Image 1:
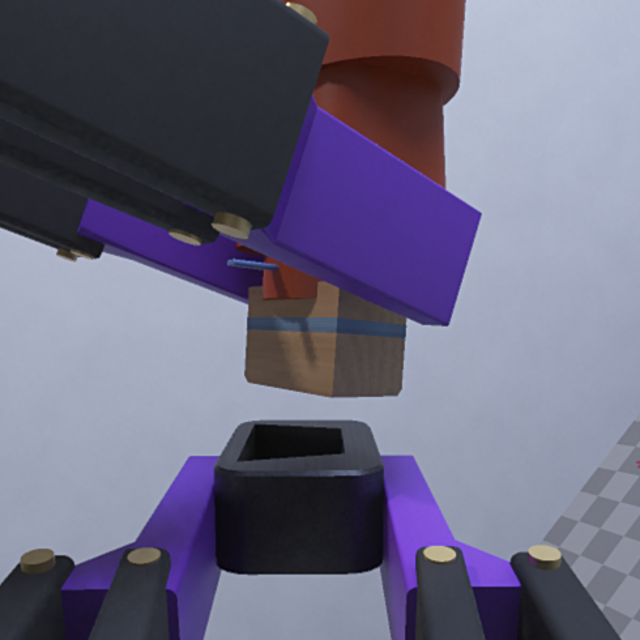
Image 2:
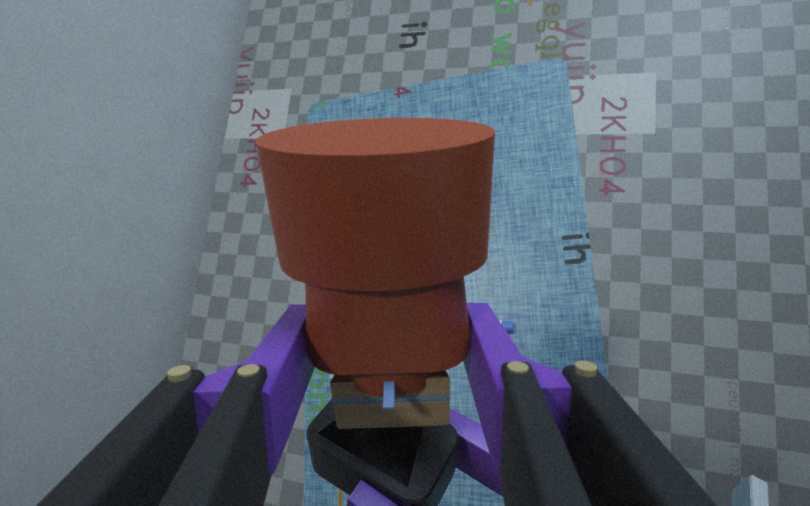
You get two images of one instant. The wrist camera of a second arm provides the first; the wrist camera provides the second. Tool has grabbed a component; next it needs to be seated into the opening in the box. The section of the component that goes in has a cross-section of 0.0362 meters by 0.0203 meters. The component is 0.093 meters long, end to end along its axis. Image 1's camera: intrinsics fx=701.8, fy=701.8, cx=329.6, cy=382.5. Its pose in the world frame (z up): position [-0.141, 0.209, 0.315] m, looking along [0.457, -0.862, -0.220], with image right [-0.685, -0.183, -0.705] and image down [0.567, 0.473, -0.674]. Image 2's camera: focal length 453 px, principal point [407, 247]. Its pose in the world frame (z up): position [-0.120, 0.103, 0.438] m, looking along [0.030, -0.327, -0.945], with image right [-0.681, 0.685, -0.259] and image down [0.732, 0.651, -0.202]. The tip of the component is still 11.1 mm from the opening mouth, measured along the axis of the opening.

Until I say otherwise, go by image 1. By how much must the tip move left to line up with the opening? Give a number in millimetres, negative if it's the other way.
7

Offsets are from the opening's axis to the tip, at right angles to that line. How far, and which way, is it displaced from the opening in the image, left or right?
7 mm right

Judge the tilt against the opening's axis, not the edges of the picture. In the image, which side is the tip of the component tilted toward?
Left

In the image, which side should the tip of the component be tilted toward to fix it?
Right

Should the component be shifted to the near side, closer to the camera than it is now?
No

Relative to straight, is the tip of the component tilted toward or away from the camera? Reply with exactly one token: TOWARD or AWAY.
TOWARD

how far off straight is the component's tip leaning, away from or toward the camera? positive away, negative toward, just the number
-5°

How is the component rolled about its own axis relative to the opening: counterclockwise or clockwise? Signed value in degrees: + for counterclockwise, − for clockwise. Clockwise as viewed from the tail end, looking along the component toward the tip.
32

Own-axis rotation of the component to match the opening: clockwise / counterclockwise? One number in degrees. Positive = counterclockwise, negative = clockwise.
-32
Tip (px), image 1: [326, 390]
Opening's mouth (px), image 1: [294, 440]
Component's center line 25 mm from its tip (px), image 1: [333, 269]
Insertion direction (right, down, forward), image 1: [0.00, 0.99, 0.14]
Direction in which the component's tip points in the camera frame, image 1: [-0.06, 1.00, 0.06]
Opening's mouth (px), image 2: [377, 434]
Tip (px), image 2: [393, 403]
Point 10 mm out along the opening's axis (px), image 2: [376, 417]
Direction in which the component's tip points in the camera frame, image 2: [0.03, 0.88, 0.48]
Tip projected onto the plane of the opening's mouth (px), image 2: [394, 423]
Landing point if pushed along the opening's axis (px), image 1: [326, 442]

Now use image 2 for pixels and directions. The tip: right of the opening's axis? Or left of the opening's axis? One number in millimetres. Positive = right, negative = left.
6

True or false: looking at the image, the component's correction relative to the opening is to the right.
False
